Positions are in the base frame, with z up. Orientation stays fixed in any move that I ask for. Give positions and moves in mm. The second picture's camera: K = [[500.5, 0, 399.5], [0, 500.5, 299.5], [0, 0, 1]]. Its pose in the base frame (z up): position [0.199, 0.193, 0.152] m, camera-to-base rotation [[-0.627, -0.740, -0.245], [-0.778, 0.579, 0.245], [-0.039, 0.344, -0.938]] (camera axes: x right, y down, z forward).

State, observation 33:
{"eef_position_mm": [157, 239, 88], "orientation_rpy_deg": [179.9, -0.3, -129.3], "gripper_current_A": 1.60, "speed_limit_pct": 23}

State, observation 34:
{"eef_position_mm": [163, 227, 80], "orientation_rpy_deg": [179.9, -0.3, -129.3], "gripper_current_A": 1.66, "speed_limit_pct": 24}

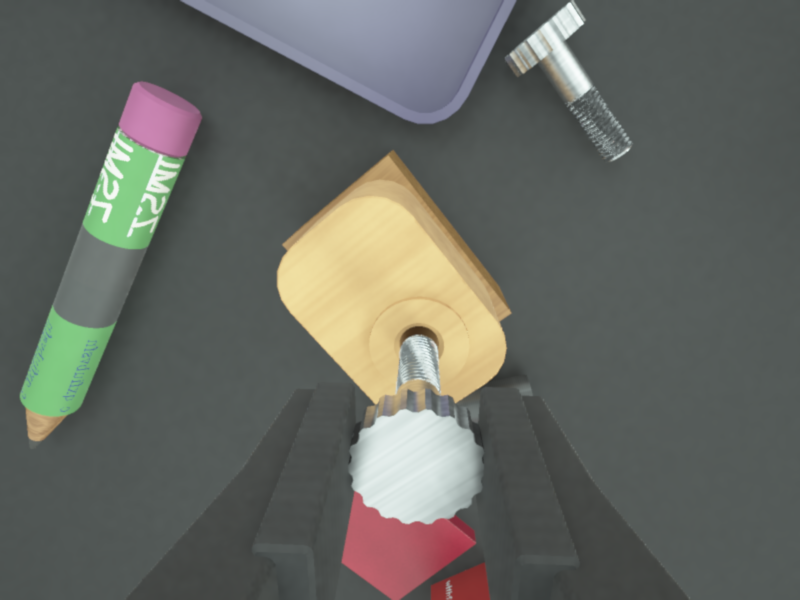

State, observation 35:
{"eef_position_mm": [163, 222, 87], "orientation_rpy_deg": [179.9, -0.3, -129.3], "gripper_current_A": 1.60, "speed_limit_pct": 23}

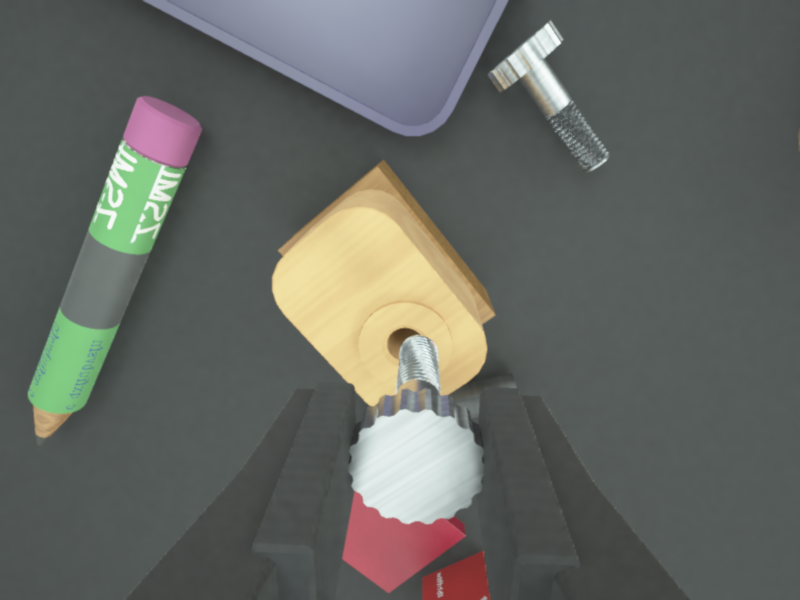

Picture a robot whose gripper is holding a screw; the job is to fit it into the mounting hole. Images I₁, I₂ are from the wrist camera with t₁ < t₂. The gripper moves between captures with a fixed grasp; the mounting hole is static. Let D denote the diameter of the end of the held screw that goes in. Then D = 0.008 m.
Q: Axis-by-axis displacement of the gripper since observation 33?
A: [6, -17, -1]
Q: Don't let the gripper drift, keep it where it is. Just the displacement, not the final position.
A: [0, 0, 0]
